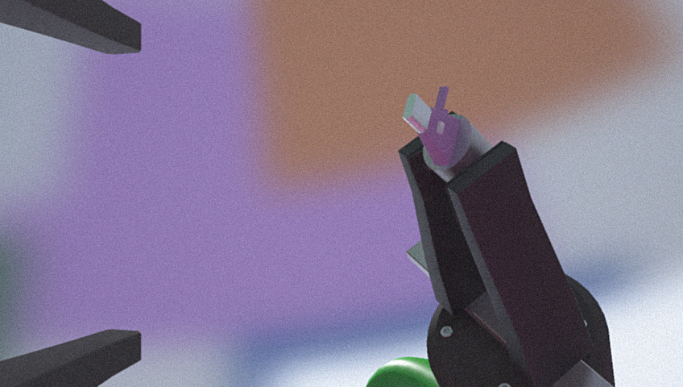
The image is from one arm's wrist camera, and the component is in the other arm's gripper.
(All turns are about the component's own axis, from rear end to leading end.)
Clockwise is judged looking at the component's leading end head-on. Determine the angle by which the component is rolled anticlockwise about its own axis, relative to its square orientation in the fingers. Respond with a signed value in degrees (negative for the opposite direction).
30.5
